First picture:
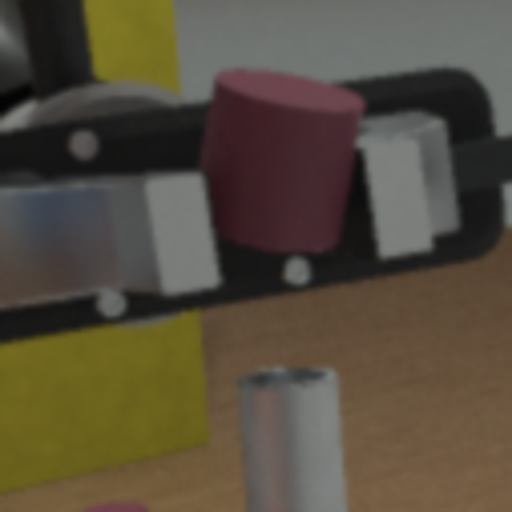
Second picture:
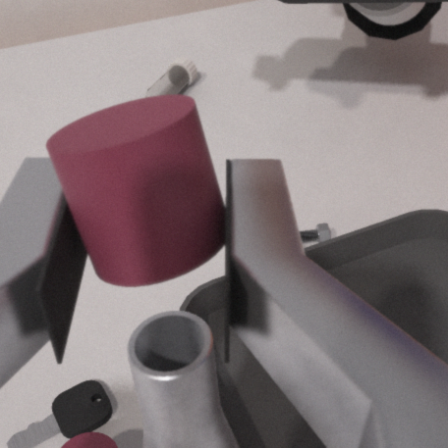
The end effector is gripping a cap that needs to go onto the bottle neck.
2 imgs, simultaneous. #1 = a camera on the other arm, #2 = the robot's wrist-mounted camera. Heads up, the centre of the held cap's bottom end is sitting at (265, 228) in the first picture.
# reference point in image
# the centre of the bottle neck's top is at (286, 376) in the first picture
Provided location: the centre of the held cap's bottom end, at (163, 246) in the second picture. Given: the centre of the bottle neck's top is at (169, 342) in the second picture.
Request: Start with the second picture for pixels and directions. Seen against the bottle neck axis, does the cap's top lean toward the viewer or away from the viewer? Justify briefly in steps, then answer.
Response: If it were straight, the cap would be seen about 48° from end-on
It's seen about 63° from end-on
Its top leans 63 - 48 = 15° away from the viewer, so its bottom points toward the viewer
So: Away
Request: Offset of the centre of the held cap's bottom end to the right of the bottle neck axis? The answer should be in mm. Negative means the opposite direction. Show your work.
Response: Bottom at (163, 246), bottle neck at (169, 342)
Gap along the axis ≈ 22.8 mm
Pushed straight on, it lands at (178, 341)
Its miss has a component of 9.1 px to the right
Scale that way ≈ 5.72 px/mm
Offset = 9.1 / 5.72 = 1.6 mm
So: 1.6
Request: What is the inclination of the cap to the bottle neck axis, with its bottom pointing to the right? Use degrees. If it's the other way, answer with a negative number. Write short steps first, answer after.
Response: Bottom at (163, 246)
20 mm back along its center line: (123, 128)
If it were straight, that would be at (146, 138)
The difference has a component of 20.5 px to the left
At about 7.22 px/mm, that's 20.5 / 7.22 = 2.8 mm
Its top leans asin(2.8 / 20) = 8° that way, so its bottom points to the right
So: 8
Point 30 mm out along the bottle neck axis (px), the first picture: (272, 179)
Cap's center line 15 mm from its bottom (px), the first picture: (282, 130)
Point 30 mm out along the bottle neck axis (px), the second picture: (146, 211)
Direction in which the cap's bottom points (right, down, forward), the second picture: [0.23, 0.90, 0.38]
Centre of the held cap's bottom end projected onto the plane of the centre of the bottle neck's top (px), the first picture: (276, 378)
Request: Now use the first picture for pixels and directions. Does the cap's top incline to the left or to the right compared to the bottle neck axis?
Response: Right
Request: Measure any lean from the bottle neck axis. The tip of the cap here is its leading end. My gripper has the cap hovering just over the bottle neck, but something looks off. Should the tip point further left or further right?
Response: Further right.
